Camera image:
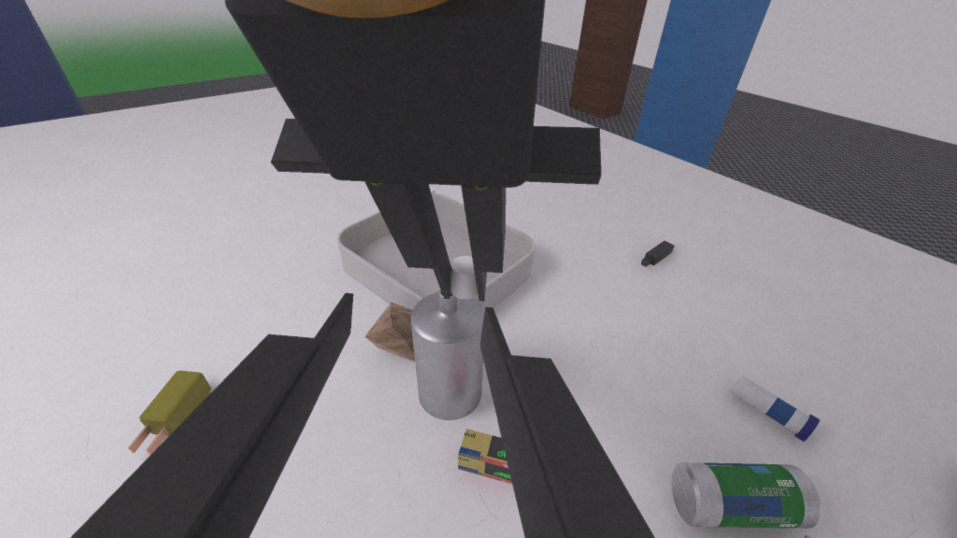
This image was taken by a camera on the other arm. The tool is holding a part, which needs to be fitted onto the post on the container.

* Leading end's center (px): (464, 289)
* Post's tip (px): (448, 291)
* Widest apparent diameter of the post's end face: 18 px
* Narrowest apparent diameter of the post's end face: 12 px
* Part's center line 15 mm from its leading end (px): (465, 270)
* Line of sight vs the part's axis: 48 degrees
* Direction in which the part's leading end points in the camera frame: [-0.07, 0.78, 0.62]
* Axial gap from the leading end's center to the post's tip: 10.5 mm
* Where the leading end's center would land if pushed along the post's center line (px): (464, 302)

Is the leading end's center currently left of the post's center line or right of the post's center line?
Right

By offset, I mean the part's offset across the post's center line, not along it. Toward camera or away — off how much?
10.1 mm toward the camera.

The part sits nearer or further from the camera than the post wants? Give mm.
Nearer, 10.1 mm.

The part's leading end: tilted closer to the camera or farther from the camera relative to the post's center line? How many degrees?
0 degrees
